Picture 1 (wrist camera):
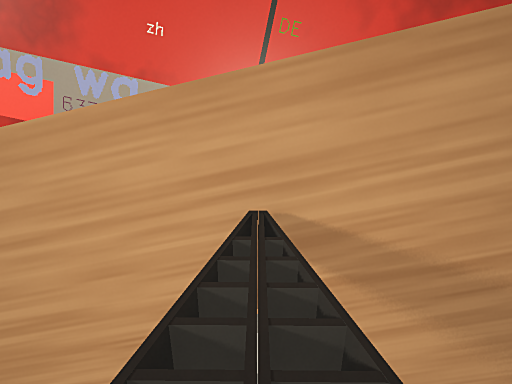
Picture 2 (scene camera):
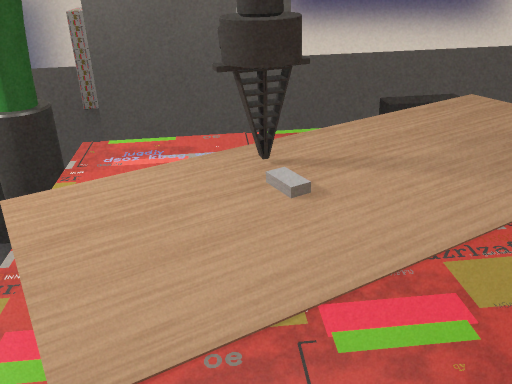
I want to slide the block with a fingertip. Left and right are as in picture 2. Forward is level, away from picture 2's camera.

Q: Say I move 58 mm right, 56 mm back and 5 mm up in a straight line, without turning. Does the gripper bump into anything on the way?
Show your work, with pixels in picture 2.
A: Path of the gripper's tip: (263, 156) to (325, 172)
Height above the table: 6 mm to 10 mm
Nothing is in the way.
Answer: No
